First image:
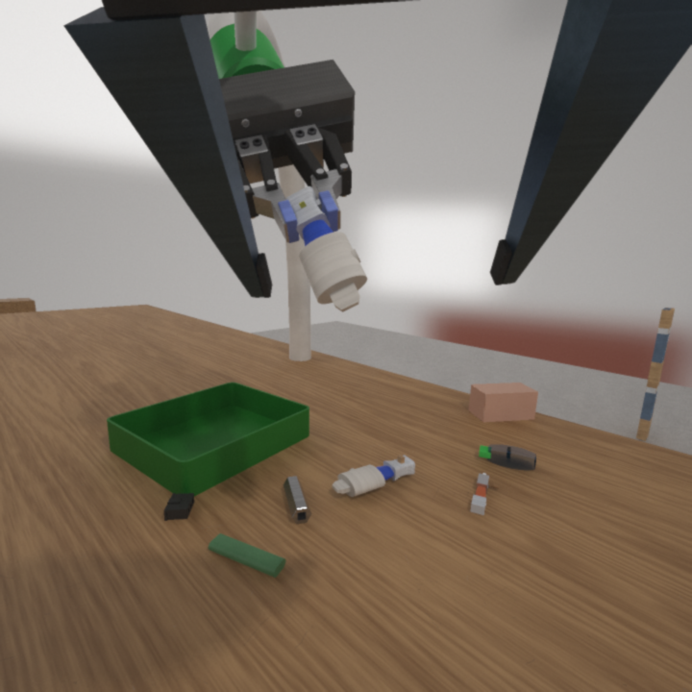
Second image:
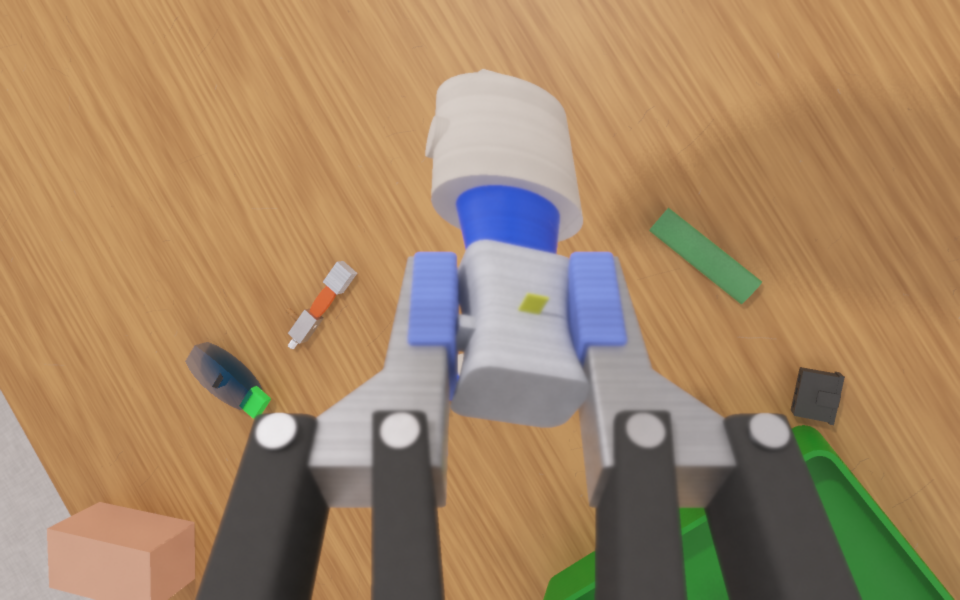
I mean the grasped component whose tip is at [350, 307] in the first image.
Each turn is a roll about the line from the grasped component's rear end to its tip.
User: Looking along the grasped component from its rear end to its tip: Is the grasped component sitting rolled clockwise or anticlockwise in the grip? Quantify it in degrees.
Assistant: Clockwise, 18 degrees
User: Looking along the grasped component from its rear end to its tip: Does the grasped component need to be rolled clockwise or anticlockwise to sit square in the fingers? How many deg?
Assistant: Anticlockwise, 18 degrees
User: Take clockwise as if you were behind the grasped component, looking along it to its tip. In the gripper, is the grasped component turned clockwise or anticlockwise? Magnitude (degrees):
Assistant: Clockwise, 18 degrees
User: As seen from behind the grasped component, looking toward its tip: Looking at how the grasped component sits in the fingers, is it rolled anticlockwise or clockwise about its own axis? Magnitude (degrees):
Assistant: Clockwise, 18 degrees
